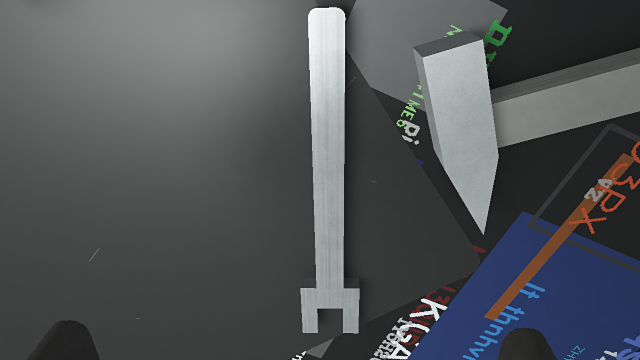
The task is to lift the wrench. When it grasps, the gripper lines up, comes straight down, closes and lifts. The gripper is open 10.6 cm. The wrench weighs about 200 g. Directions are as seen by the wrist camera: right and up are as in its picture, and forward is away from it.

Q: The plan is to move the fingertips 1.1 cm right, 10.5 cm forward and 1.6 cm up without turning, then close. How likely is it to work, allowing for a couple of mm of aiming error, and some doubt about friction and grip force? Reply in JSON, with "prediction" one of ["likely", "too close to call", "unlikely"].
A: {"prediction": "too close to call"}

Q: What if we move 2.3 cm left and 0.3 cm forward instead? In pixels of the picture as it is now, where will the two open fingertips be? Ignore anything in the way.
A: (22, 338) and (407, 345)

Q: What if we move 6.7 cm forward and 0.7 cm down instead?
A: (180, 298) and (429, 301)
